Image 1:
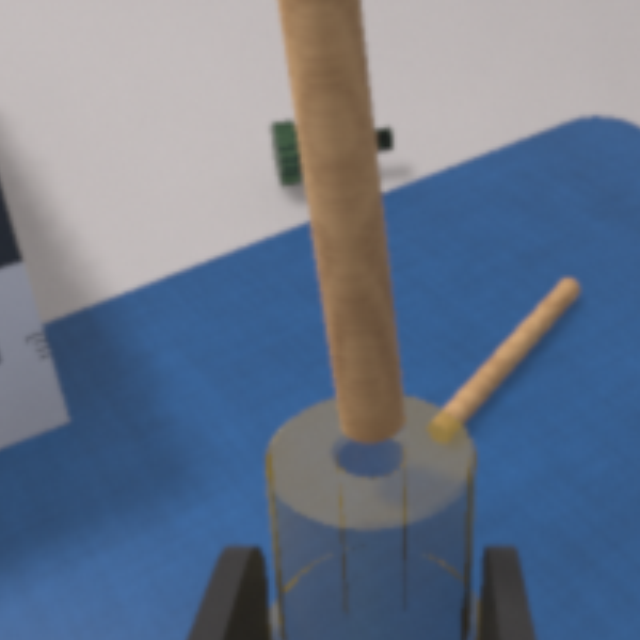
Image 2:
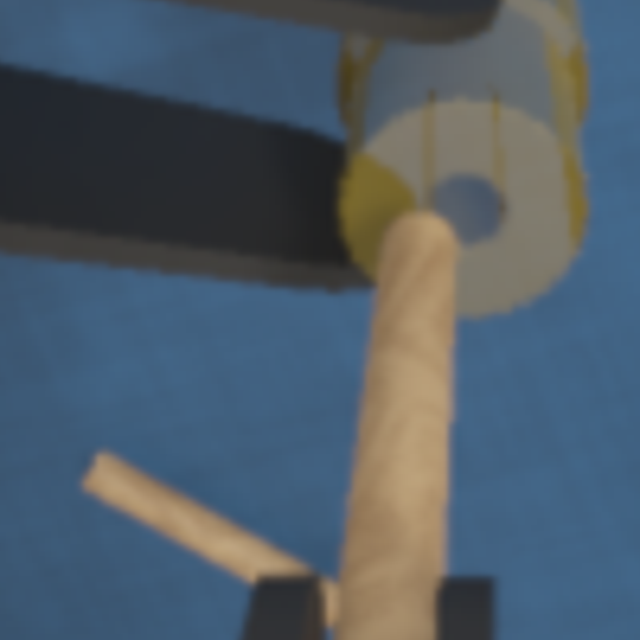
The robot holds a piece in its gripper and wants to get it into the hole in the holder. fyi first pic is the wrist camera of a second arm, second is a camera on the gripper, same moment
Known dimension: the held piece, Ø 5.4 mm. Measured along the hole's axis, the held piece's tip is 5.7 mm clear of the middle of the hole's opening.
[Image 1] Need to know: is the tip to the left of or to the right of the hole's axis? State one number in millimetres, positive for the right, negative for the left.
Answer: 0.2
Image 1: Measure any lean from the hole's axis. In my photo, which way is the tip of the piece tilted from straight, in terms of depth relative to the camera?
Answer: Away from the camera
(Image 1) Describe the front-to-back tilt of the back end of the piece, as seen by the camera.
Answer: Leaning toward the camera
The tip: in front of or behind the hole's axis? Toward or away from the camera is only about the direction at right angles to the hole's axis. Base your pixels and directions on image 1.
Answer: in front
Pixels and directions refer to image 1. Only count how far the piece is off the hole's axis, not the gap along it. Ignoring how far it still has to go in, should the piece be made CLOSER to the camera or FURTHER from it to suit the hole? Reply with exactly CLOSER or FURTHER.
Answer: FURTHER
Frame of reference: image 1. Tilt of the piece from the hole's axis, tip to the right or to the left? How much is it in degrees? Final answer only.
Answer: right, 5°
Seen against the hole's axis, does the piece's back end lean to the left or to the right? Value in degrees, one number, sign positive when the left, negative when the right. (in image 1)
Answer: 5
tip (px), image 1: [373, 421]
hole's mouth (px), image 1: [371, 451]
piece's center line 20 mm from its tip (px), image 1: [345, 205]
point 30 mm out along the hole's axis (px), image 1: [362, 129]
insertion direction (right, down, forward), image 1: [0.00, 0.89, 0.45]
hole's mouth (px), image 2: [464, 214]
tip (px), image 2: [419, 247]
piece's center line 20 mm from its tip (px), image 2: [407, 384]
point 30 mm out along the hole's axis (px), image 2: [468, 456]
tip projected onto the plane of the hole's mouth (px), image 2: [420, 208]
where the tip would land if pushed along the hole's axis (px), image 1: [374, 476]
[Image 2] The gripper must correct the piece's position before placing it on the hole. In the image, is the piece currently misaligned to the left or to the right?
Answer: To the left
